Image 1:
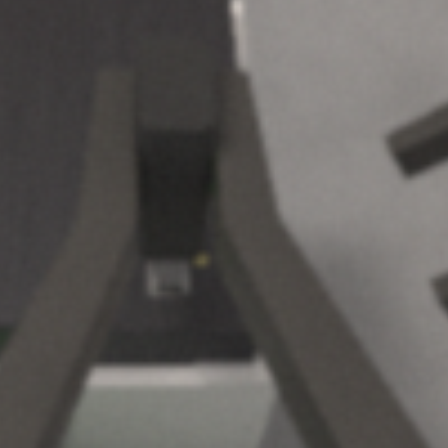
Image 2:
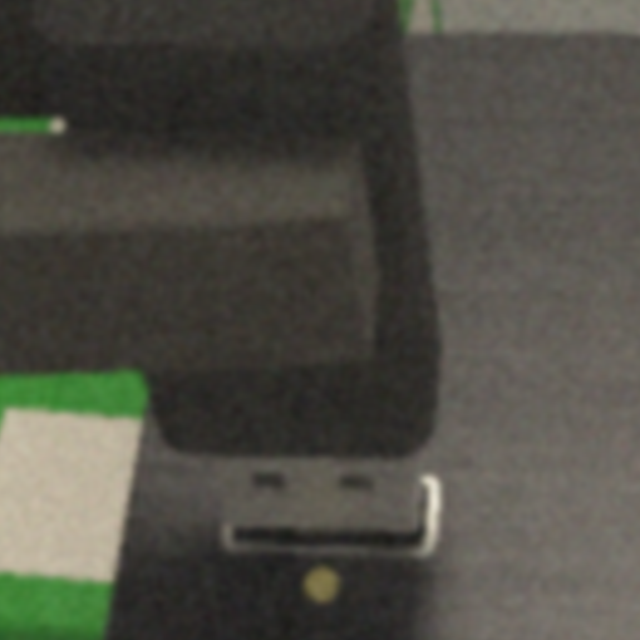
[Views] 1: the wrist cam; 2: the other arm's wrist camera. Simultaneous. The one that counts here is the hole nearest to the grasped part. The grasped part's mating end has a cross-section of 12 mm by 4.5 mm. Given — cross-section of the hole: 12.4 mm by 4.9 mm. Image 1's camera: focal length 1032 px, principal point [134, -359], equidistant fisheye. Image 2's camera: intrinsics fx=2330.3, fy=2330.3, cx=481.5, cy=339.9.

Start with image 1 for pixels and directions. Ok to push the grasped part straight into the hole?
Yes. It's lined up and straight, so slide it straight in.
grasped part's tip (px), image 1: [168, 256]
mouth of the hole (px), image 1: [168, 260]
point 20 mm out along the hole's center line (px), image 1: [171, 197]
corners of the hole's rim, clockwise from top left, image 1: [152, 229], [182, 229], [184, 292], [153, 293]
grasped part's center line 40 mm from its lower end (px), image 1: [174, 112]
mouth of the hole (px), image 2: [331, 513]
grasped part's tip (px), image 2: [326, 499]
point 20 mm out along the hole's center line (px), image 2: [290, 326]
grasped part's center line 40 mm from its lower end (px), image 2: [231, 62]
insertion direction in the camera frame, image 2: [0.06, 0.58, 0.81]
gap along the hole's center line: 1.5 mm
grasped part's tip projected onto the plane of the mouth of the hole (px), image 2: [329, 512]
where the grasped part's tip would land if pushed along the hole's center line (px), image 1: [167, 261]
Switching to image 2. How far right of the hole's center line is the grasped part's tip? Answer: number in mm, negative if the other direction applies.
-0.1
